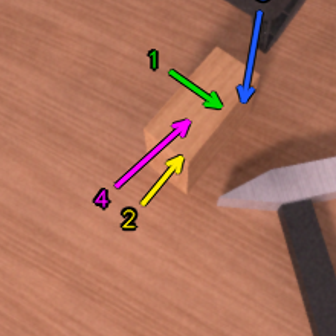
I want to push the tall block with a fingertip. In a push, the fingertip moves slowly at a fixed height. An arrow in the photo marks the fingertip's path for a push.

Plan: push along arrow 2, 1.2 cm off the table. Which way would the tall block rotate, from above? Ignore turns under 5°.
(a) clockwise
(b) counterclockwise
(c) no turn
c
